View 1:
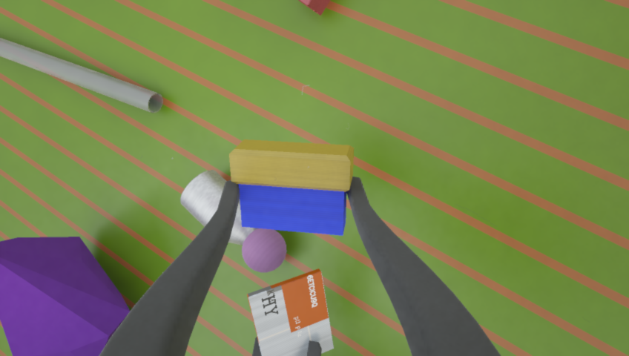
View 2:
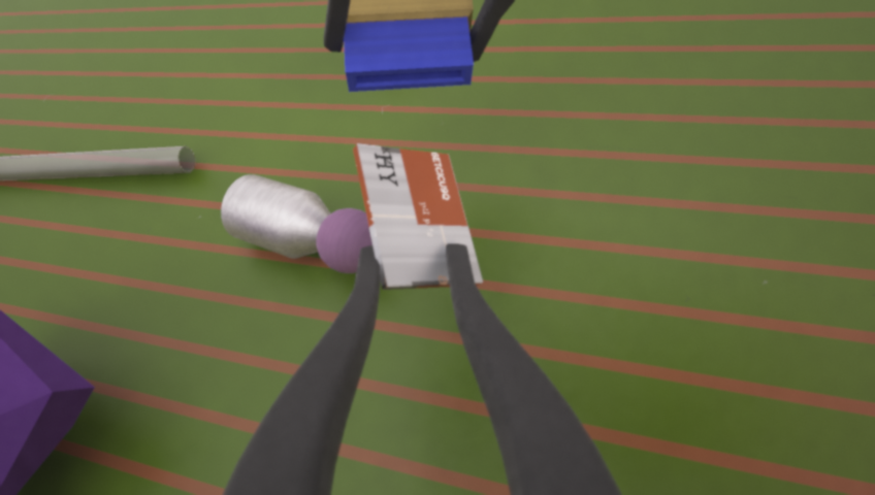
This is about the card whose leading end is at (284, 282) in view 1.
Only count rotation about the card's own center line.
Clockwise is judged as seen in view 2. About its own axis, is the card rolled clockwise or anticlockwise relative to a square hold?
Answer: clockwise
